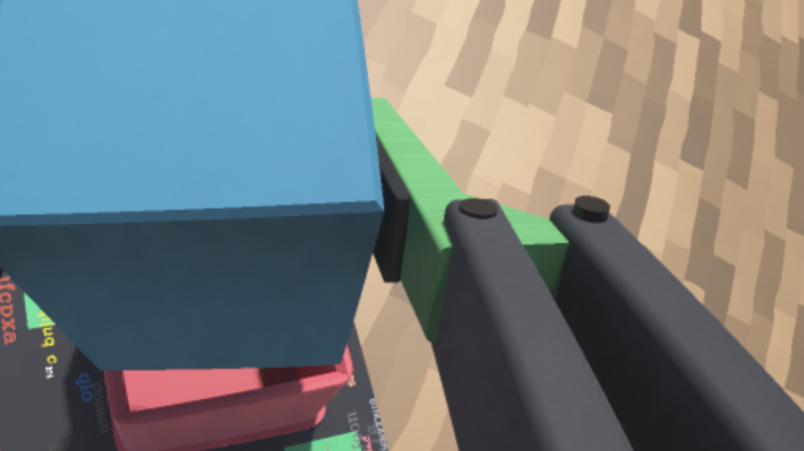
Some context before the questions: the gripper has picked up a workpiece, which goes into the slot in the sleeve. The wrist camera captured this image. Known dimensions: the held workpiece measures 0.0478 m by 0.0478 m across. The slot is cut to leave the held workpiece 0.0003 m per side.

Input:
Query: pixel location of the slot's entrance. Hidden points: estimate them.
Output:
x=212, y=291

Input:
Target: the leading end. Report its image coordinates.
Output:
x=219, y=258

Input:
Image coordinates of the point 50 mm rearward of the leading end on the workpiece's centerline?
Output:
x=193, y=146

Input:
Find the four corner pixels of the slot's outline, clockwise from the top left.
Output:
x=94, y=215, x=288, y=183, x=338, y=369, x=126, y=410

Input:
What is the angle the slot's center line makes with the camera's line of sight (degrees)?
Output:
19°

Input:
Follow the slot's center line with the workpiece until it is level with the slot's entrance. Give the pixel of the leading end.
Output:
x=214, y=292

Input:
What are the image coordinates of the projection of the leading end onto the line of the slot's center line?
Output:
x=217, y=257

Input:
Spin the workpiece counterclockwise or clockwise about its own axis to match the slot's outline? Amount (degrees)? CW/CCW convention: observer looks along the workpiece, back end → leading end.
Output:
counterclockwise, 11°

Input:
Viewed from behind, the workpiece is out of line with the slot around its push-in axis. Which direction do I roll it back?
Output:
Counterclockwise

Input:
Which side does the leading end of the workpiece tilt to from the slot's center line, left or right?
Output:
right

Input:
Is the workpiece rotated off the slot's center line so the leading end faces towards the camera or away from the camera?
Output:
away

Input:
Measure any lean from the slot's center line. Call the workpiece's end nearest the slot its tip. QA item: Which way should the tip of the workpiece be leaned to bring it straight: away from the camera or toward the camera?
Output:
The tip should be leaned 2° toward the camera.
